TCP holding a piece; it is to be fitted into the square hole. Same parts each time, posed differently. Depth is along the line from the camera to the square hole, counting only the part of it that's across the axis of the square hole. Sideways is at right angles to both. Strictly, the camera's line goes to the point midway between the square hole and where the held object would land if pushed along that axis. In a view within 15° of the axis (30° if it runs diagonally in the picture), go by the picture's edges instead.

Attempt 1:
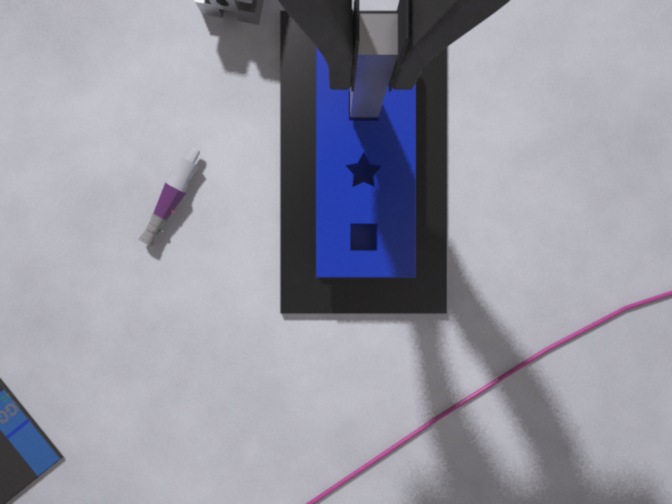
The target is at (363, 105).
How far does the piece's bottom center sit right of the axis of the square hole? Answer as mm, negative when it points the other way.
0.0

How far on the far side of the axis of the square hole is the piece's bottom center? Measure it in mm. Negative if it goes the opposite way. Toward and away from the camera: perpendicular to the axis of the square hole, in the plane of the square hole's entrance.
0.0

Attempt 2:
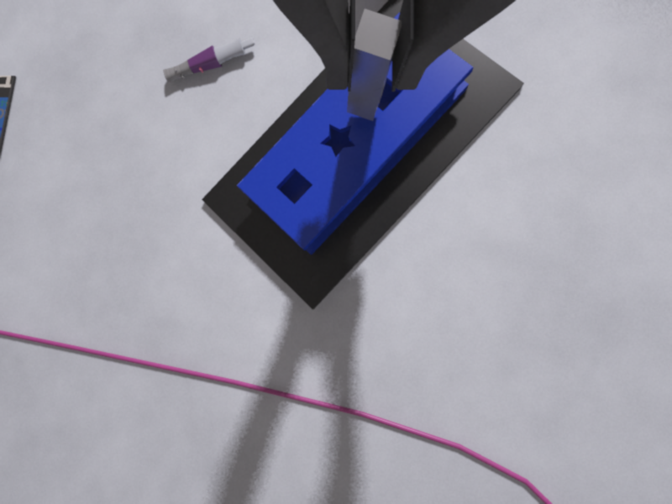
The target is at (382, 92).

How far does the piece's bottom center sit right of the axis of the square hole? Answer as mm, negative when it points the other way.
-8.8

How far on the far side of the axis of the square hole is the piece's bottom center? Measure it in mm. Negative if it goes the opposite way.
-8.0

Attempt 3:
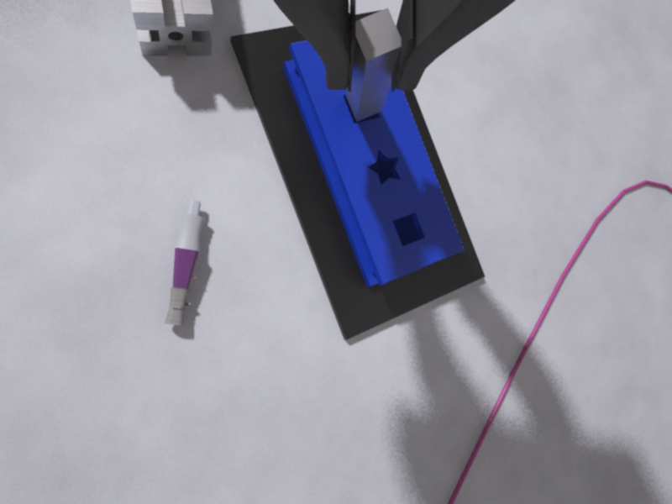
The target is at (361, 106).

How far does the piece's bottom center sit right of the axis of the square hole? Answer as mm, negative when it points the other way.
-0.1

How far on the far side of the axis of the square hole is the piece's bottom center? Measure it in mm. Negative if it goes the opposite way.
+0.1
